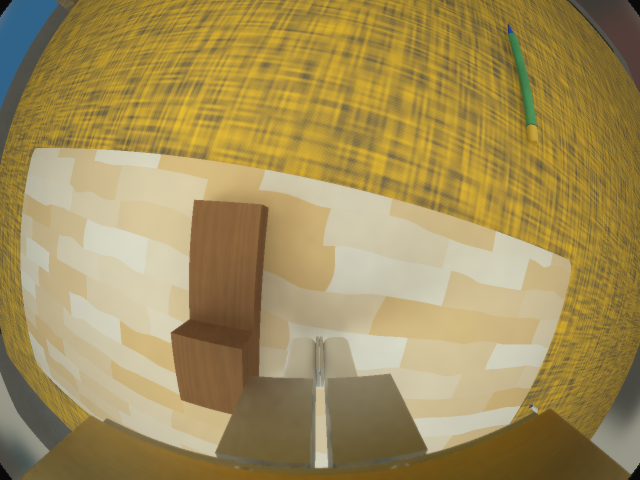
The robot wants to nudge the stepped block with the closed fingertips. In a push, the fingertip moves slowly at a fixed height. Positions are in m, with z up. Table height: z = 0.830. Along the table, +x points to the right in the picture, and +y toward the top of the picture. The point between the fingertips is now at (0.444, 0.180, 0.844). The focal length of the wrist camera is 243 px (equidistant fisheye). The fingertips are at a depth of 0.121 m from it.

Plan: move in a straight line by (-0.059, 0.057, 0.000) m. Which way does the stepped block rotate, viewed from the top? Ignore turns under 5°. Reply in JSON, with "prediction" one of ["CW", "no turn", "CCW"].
{"prediction": "CCW"}
